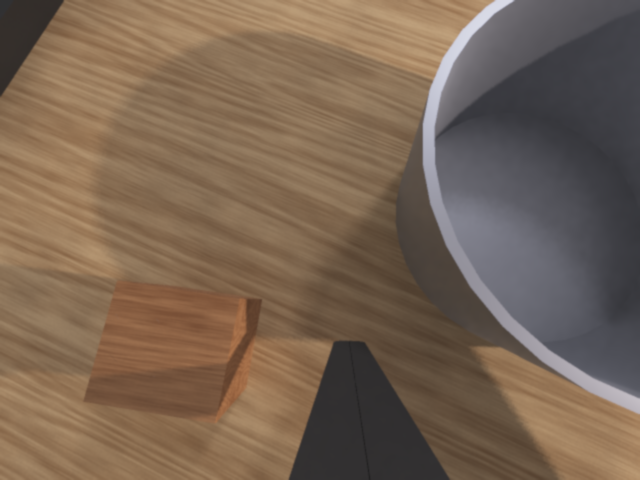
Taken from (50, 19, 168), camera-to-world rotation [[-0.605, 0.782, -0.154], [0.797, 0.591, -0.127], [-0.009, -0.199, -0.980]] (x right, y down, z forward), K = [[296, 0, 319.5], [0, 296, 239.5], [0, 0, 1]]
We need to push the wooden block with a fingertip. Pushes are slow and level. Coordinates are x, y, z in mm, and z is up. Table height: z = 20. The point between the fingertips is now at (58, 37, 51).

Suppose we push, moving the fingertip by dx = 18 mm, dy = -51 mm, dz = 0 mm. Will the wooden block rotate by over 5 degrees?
Yes.
